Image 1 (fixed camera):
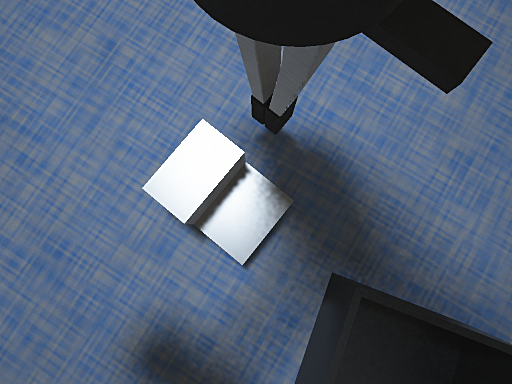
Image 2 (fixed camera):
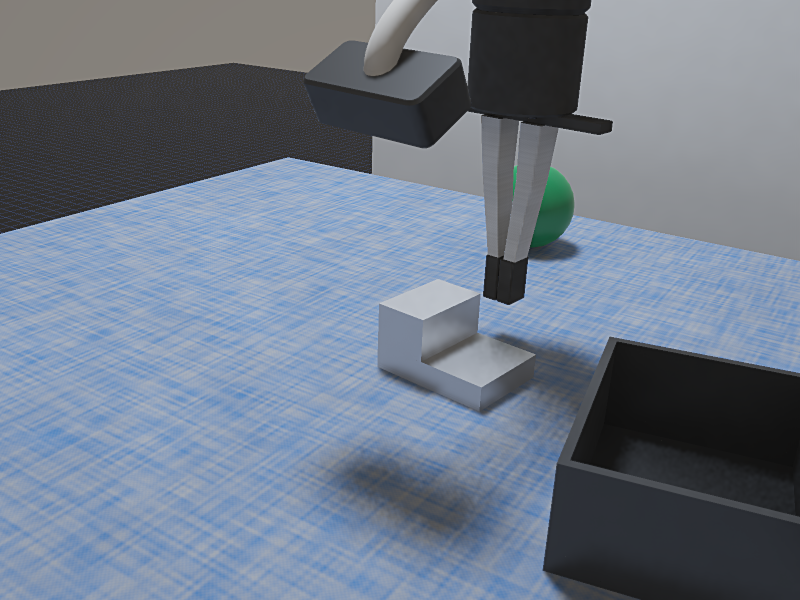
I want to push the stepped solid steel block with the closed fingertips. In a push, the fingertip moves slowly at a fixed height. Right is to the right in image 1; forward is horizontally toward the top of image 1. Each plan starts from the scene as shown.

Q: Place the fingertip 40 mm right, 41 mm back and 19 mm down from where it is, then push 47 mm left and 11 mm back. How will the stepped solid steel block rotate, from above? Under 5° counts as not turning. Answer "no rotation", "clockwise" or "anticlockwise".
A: clockwise

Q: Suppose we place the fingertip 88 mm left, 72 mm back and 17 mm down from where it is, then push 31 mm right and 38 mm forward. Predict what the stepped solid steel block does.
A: It slides, and turns clockwise by about 25° (seen from above).

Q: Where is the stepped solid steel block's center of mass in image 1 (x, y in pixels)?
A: [214, 188]
